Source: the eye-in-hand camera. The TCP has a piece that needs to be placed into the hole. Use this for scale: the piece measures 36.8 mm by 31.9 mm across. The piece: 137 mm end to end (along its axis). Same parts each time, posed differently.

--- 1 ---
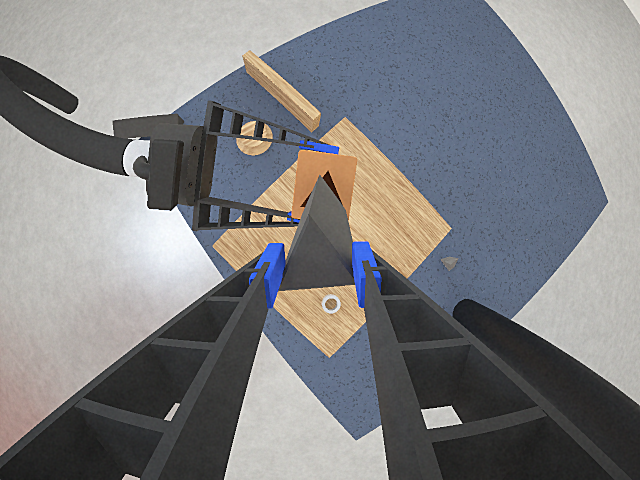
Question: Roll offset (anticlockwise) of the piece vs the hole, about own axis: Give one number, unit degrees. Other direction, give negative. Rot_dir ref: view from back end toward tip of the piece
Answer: 13
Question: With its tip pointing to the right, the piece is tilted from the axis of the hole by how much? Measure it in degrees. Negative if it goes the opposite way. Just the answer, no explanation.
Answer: 1
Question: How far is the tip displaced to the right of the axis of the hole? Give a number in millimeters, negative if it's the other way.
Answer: -1.9
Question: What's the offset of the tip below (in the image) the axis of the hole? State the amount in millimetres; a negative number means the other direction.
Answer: 2.1
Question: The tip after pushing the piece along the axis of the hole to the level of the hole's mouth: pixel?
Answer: (322, 198)

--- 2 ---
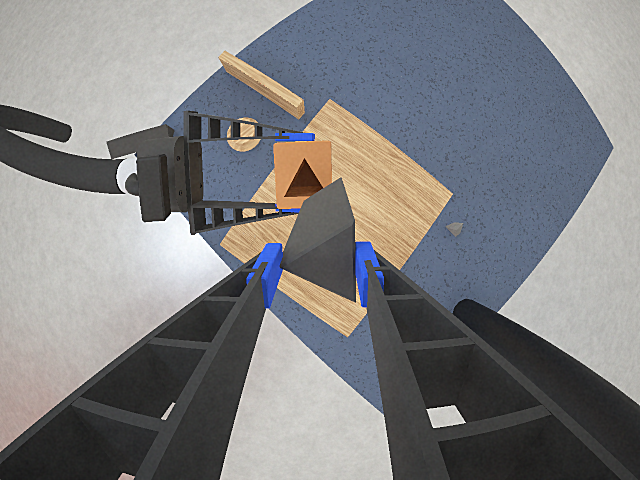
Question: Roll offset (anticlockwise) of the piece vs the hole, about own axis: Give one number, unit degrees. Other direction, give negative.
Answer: -29
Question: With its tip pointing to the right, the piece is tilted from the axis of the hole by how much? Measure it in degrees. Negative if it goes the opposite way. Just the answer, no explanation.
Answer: 0
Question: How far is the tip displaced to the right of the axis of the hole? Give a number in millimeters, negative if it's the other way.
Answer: 20.6
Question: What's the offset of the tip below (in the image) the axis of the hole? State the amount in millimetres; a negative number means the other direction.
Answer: 11.5
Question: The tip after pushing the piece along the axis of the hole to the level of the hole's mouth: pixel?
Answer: (329, 196)

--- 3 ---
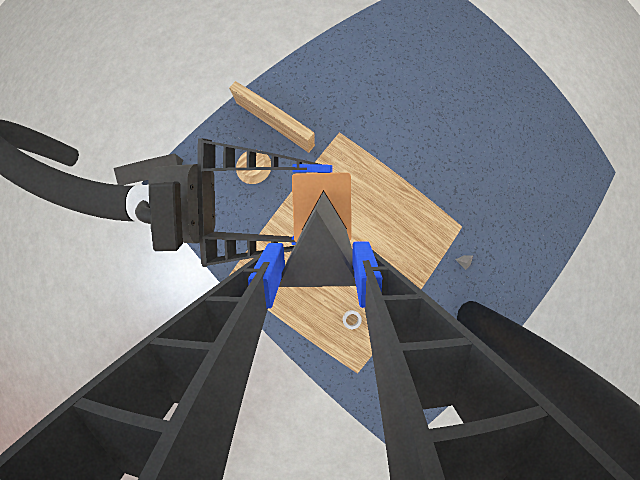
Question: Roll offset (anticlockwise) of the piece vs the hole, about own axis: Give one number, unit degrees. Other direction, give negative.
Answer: 0
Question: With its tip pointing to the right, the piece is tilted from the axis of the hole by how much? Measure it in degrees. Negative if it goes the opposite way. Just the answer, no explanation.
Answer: 0
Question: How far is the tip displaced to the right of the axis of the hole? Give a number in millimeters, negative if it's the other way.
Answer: 0.0
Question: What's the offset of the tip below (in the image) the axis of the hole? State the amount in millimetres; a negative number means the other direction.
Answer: 0.3
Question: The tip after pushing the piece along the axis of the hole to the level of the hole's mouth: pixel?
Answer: (324, 216)

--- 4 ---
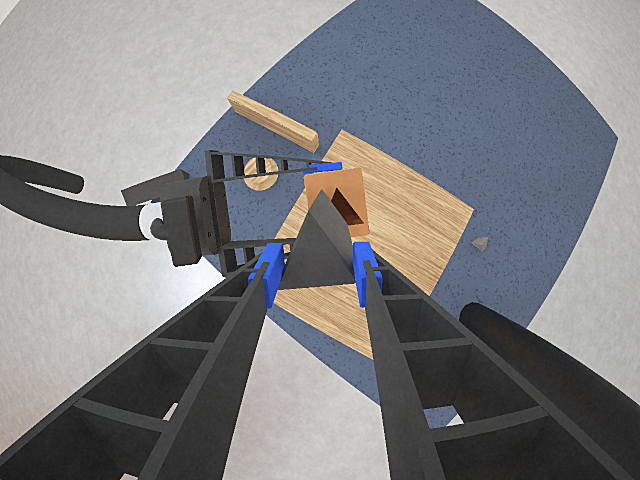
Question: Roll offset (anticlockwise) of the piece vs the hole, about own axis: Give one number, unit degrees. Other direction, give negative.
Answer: -2
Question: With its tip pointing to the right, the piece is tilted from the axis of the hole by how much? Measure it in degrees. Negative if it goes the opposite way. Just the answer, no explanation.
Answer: 0
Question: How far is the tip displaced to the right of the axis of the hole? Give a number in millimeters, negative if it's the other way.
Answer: -13.1
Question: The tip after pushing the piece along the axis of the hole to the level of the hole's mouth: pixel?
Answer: (324, 213)

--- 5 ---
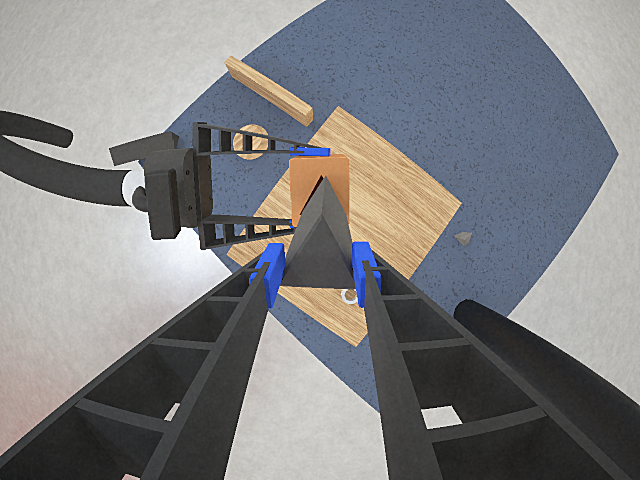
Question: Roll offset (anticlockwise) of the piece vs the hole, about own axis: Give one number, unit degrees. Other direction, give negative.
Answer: -4
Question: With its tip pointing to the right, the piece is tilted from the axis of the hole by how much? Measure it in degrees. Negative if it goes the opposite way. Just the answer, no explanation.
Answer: 0
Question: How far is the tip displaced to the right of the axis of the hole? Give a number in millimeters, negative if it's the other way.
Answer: 2.3
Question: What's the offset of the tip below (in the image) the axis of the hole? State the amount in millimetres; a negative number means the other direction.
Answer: -0.9
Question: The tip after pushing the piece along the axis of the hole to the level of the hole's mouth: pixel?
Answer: (324, 200)

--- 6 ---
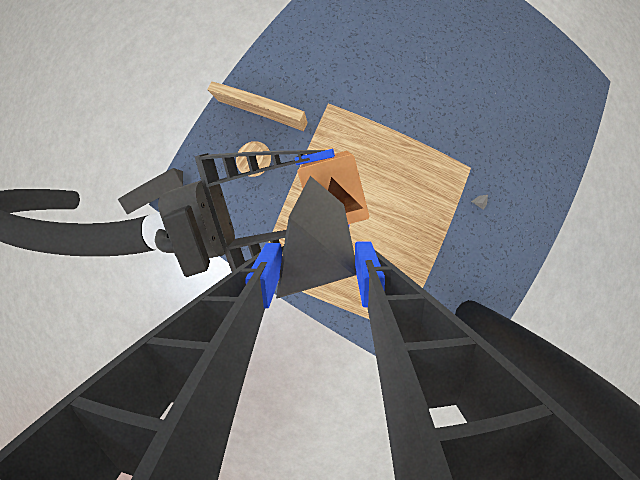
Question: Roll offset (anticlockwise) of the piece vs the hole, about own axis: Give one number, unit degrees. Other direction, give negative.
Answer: 3
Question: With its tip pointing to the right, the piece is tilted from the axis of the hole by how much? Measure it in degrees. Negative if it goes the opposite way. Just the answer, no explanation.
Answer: 1
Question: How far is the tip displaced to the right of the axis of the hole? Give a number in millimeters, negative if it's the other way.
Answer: -16.4
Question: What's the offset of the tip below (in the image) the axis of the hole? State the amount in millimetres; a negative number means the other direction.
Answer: -3.3
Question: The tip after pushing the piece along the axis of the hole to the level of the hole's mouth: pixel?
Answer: (318, 198)

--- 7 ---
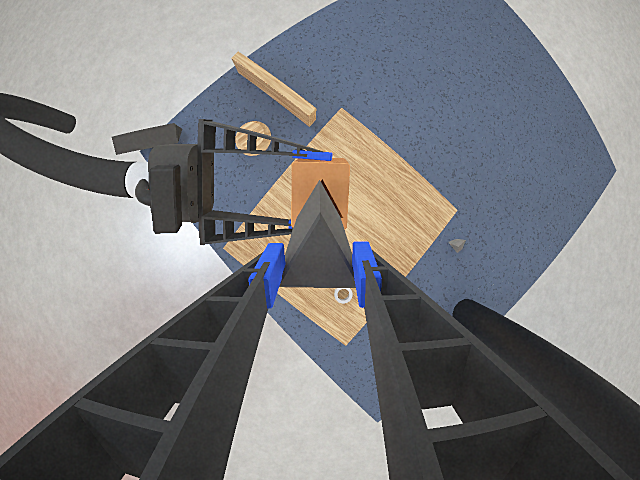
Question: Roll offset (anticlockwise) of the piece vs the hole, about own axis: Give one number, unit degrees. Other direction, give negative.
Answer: 1
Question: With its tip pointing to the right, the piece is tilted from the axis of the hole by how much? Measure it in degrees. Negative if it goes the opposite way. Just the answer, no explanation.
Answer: -2
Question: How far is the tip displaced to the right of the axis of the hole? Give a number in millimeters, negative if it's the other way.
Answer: -1.9
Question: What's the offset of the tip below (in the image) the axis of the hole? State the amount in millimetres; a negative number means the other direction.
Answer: -1.6
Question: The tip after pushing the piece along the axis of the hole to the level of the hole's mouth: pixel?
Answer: (319, 202)
